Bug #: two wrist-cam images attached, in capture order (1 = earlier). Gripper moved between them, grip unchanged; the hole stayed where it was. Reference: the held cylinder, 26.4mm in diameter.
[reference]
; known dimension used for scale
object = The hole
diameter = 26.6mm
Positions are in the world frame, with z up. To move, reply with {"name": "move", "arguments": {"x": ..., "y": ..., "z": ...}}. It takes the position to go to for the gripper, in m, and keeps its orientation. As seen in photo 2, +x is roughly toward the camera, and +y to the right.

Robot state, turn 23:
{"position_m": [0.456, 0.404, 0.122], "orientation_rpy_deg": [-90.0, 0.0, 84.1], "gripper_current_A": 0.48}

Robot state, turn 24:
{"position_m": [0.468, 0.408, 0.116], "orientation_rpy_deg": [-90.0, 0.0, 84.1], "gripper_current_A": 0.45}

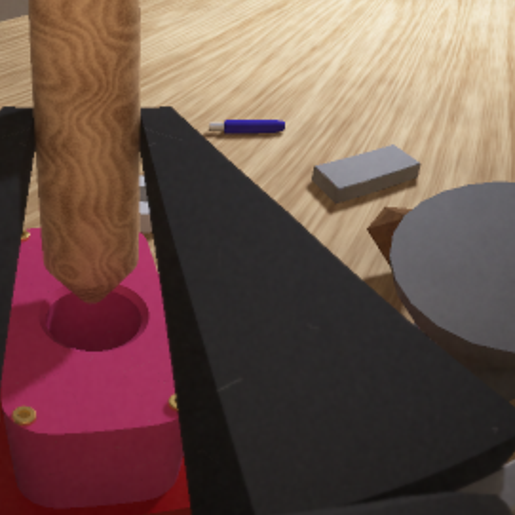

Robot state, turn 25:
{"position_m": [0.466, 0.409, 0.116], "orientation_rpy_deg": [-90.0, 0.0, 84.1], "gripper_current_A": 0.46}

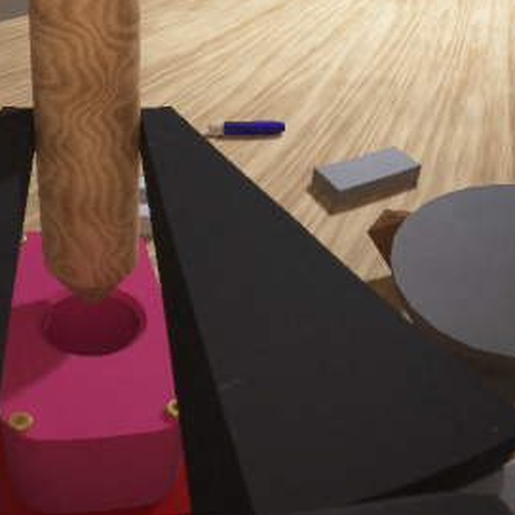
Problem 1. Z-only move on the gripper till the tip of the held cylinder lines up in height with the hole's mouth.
{"name": "move", "arguments": {"x": 0.466, "y": 0.409, "z": 0.116}}
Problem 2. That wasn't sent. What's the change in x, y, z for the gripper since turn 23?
[0.010, 0.005, -0.006]
